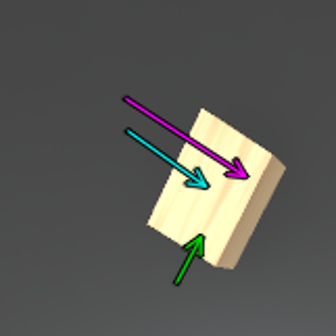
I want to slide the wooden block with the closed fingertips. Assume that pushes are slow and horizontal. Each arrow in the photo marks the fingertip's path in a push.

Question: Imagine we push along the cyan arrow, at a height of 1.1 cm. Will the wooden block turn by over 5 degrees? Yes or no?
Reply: No
